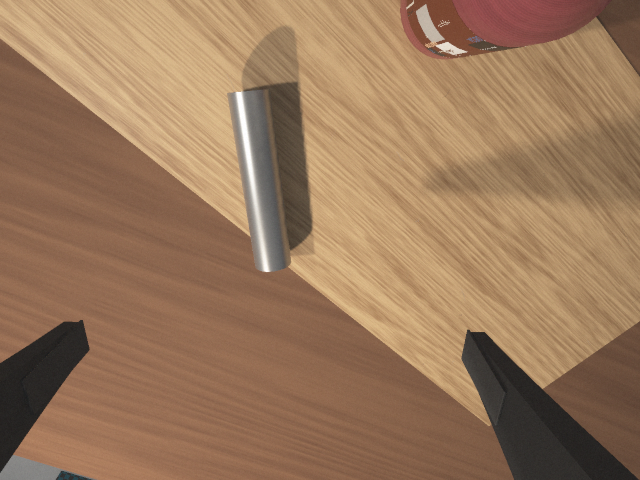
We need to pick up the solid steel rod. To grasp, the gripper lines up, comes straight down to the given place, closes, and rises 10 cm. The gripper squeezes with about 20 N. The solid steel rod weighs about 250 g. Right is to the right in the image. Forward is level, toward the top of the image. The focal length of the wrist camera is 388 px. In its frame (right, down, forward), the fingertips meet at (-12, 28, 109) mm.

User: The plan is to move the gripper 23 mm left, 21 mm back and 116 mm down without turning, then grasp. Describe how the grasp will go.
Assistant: It's held firmly, and lifts cleanly.
